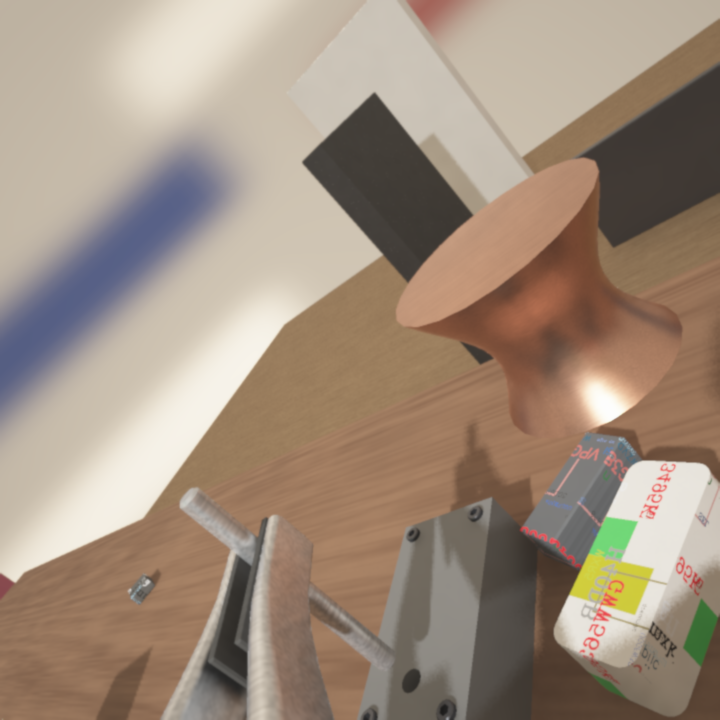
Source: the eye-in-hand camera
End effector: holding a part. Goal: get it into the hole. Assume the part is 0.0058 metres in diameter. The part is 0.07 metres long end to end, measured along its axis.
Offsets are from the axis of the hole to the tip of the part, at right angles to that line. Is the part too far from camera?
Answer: No
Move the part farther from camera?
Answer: Yes
